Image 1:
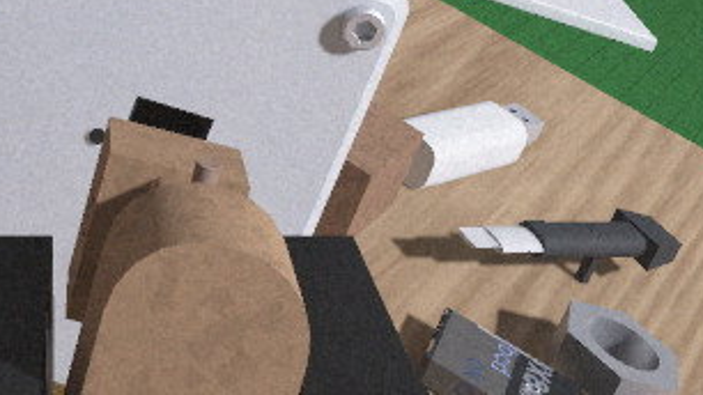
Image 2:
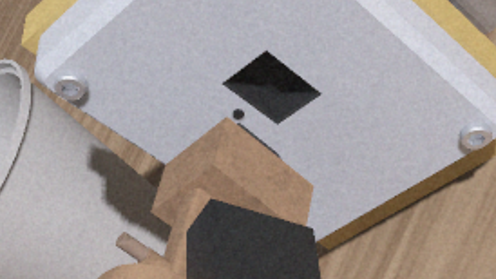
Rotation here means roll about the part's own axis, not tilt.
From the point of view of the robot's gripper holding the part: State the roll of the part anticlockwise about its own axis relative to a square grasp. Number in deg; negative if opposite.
-15
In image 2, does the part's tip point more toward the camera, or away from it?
Away
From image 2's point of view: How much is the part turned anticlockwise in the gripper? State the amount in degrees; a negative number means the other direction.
-15
